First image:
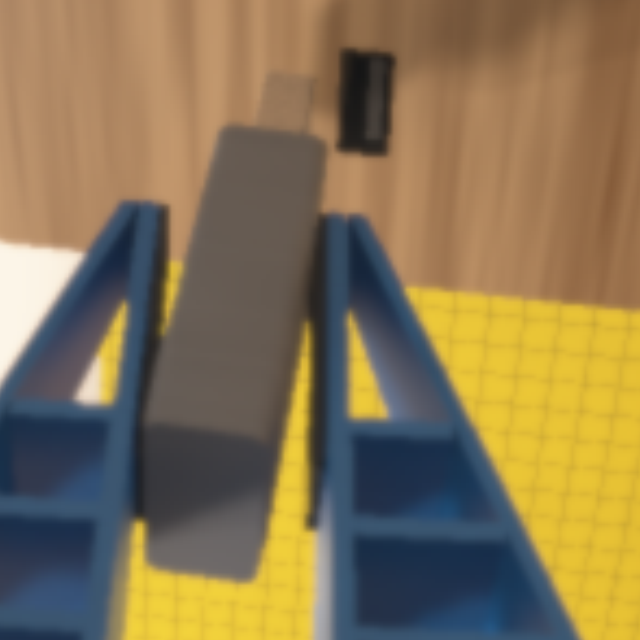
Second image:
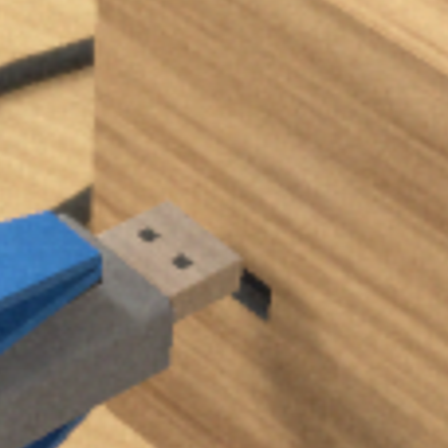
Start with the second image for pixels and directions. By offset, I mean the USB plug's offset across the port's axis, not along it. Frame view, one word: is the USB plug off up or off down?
up
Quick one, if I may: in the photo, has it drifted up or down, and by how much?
Up, 4 mm
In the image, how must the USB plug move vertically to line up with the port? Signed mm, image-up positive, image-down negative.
-4 mm
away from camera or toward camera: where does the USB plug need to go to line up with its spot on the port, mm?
away from camera, 5 mm
